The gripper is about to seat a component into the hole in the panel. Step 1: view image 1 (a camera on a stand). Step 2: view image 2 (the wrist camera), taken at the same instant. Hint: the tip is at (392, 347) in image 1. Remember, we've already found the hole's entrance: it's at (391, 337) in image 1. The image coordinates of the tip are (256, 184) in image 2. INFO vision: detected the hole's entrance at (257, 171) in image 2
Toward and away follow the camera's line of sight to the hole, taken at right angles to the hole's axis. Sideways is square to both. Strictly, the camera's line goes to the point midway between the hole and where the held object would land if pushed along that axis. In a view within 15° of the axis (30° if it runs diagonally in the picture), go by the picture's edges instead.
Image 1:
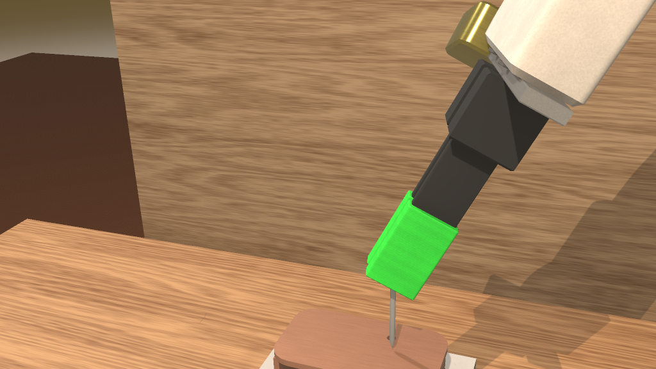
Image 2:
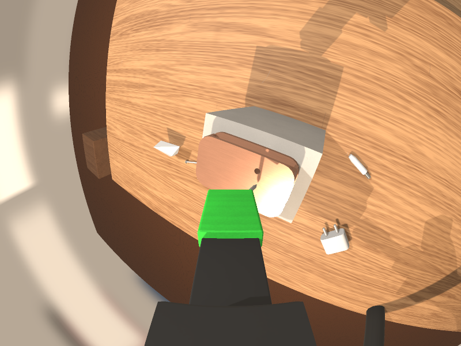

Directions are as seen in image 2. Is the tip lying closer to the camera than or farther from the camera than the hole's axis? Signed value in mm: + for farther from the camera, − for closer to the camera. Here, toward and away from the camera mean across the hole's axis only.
8
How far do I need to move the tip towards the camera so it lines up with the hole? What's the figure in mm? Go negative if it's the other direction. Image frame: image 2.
8
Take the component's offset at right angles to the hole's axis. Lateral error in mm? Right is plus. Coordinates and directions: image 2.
7 mm
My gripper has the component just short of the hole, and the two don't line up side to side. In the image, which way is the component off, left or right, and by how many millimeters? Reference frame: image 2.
Right, 7 mm
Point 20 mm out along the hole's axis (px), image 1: (392, 304)
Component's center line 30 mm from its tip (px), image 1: (392, 293)
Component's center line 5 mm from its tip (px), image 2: (254, 186)
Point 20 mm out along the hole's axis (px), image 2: (246, 181)
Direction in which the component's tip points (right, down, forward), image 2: [0.48, -0.28, 0.83]
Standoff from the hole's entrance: 2 mm
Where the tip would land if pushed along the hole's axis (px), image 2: (257, 183)
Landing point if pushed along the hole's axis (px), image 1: (392, 350)
